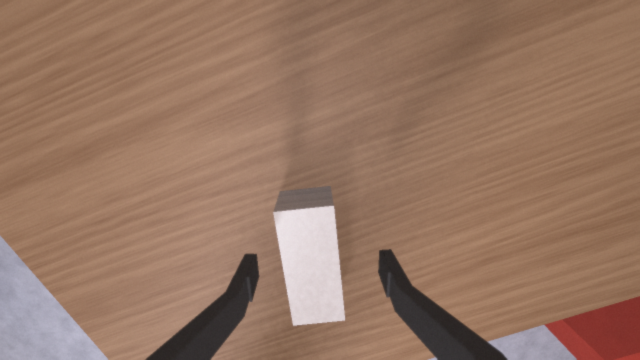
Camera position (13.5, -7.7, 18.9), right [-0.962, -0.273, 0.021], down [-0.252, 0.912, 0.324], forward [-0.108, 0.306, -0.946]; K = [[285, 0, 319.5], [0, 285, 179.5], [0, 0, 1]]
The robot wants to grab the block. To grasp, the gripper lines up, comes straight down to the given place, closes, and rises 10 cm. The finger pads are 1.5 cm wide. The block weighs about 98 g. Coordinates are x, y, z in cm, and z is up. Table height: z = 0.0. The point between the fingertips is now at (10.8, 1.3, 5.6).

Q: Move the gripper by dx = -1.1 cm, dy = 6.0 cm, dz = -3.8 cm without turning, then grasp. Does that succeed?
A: Yes

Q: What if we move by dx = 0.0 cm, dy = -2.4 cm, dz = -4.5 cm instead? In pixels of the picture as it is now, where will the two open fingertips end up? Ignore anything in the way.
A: (278, 194) and (376, 191)
